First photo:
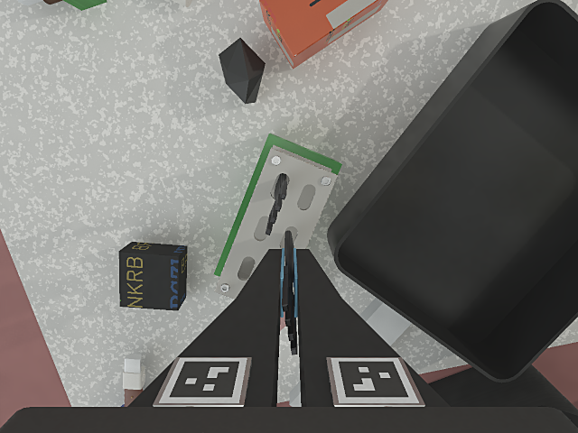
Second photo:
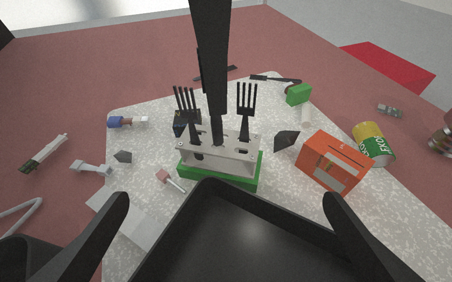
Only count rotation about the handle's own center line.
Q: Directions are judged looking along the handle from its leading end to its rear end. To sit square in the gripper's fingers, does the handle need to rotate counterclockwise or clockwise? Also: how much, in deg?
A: counterclockwise, 10.4 deg
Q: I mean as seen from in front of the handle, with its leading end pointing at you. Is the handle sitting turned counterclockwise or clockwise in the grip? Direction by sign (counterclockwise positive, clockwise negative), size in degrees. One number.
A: -10.4
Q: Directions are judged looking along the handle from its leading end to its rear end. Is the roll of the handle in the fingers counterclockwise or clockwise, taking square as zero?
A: clockwise
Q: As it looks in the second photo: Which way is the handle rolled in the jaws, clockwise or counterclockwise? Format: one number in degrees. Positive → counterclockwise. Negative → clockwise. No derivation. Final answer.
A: 10.4
